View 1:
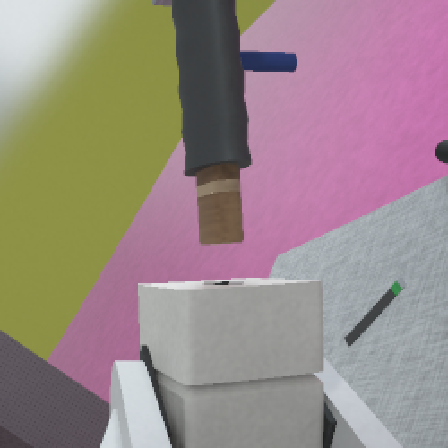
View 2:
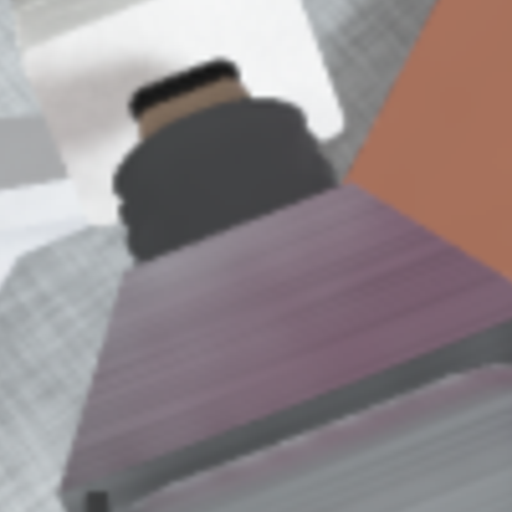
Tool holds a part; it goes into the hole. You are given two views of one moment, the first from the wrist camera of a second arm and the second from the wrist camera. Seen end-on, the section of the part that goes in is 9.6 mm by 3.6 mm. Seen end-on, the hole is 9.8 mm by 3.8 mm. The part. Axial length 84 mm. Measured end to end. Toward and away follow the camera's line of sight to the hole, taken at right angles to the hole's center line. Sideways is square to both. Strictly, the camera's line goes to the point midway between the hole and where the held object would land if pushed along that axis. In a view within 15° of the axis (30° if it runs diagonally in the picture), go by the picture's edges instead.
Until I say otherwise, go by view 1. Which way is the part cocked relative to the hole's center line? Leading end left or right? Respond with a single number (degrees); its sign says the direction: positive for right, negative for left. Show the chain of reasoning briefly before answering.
Leading end at (220, 243)
30 mm back along its center line: (203, 13)
If it were straight, that would be at (204, 13)
The difference has a component of 0.5 px left
At about 7.57 px/mm, that's 0.5 / 7.57 = 0.1 mm
Its back end leans asin(0.1 / 30) = 0° that way
Final answer: 0
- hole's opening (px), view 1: (222, 283)
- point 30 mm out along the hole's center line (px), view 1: (207, 48)
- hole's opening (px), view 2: (185, 92)
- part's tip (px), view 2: (193, 112)
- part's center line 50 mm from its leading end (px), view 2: (304, 403)
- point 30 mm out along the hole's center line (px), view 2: (241, 235)
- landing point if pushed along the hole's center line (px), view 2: (185, 92)
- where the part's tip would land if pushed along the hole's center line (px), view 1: (222, 283)
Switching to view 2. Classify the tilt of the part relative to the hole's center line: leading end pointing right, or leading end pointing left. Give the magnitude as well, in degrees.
0 degrees
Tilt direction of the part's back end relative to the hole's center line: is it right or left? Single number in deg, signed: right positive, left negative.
0
